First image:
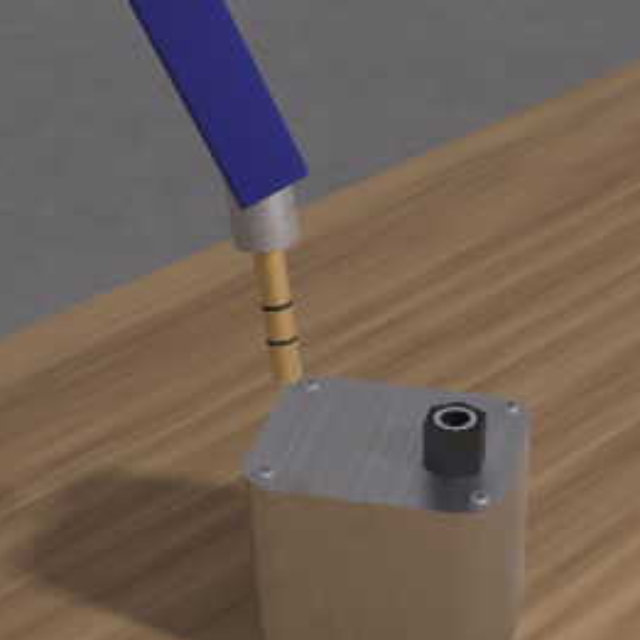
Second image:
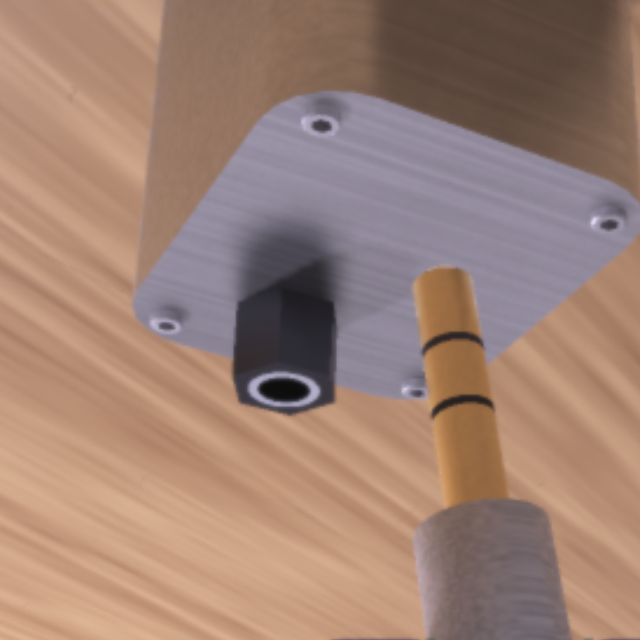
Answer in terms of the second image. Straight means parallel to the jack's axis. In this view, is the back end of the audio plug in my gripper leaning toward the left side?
No
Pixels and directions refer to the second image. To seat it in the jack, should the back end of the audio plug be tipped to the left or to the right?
left
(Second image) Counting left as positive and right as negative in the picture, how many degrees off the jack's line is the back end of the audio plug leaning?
-7°
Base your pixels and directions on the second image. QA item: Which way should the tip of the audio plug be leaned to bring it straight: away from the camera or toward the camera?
The tip should be leaned 4° toward the camera.
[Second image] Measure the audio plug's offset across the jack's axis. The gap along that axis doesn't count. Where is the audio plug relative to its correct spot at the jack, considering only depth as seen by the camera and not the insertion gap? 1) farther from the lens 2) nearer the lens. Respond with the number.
2
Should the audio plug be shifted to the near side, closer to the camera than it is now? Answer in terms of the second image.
No
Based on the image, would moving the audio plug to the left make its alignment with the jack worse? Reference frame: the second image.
No
